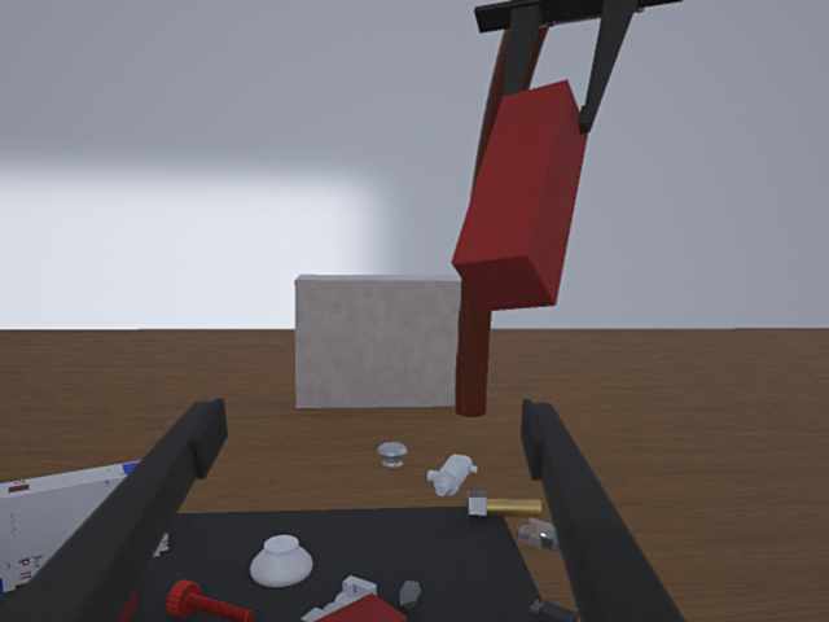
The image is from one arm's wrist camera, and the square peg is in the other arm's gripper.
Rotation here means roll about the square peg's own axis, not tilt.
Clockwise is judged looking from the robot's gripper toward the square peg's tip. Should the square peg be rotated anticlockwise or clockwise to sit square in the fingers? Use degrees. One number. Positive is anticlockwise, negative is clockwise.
9.8
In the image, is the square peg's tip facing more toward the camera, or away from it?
Toward
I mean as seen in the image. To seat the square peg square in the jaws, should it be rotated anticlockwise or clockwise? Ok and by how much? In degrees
Clockwise, 9.8 degrees
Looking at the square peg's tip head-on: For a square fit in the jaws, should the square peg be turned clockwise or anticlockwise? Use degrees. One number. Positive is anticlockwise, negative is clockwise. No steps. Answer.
-9.8
